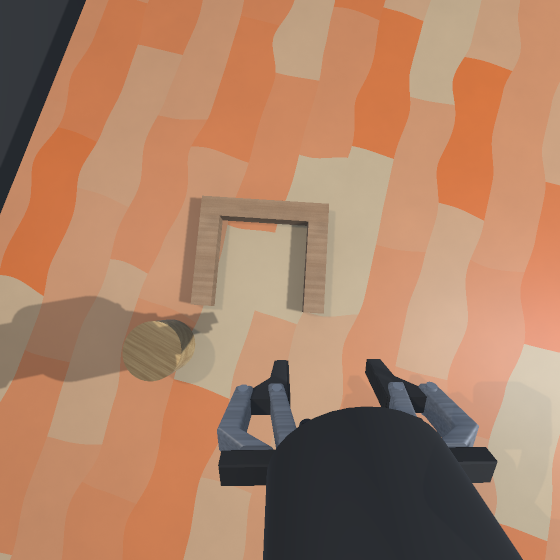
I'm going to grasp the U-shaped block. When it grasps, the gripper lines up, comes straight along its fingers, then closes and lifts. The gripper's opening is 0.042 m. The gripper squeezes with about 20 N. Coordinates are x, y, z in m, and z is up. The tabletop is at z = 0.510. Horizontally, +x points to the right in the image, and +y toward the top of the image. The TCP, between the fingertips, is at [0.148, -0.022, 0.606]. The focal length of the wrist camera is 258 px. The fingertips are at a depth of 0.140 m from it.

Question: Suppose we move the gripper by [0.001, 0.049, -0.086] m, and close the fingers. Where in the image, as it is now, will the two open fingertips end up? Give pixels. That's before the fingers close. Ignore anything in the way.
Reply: [286, 288] and [333, 287]

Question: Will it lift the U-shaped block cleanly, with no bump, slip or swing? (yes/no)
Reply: yes

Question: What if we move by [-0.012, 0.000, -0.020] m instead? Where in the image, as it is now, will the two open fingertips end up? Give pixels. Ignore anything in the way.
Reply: [268, 359] and [336, 358]

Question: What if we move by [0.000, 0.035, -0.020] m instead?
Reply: [287, 303] and [353, 302]
